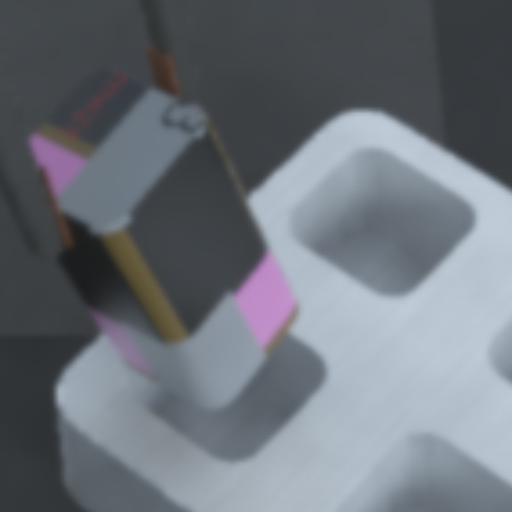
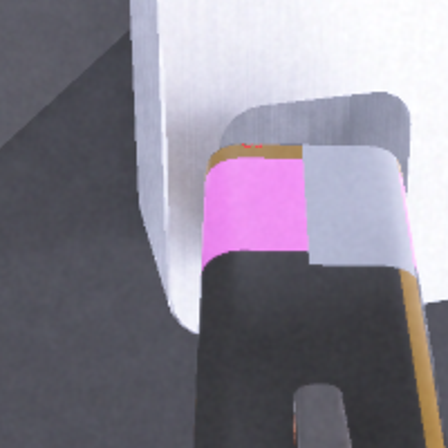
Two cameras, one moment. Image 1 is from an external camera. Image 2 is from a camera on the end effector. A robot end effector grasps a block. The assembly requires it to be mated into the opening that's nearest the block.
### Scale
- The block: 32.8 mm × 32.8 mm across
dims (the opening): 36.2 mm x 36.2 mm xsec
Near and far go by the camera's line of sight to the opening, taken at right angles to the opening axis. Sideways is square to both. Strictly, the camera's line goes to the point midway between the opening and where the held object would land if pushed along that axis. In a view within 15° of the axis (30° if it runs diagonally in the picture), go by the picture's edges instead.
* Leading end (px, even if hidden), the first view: [210, 331]
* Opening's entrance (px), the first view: [226, 375]
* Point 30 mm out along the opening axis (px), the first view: [229, 295]
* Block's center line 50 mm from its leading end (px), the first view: [132, 196]
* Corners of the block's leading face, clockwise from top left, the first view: [201, 252], [306, 305], [219, 415], [115, 356]
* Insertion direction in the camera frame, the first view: [-0.03, 0.62, 0.79]
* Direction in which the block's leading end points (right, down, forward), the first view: [0.30, 0.58, 0.76]
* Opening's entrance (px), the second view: [316, 186]
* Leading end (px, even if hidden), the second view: [299, 212]
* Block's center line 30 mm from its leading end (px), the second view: [307, 356]
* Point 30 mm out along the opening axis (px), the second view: [374, 284]
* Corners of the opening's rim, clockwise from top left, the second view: [219, 110], [413, 87], [403, 254], [221, 283]
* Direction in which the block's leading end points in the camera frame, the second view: [0.00, -0.57, 0.82]
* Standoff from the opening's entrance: 9.6 mm
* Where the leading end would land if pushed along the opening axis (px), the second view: [284, 183]
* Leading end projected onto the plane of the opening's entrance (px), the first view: [209, 356]

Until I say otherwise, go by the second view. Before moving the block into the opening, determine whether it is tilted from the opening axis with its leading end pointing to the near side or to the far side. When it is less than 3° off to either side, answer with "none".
Near side

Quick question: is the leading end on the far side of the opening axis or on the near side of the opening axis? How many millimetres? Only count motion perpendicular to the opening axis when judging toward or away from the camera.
Near side, 4.0 mm

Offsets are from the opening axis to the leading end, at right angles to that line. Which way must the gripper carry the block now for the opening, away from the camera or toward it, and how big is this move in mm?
Away from the camera, 4.0 mm.

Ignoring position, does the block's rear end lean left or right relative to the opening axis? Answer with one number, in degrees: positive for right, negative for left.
-18

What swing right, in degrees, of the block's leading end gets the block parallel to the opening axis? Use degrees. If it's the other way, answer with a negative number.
-18
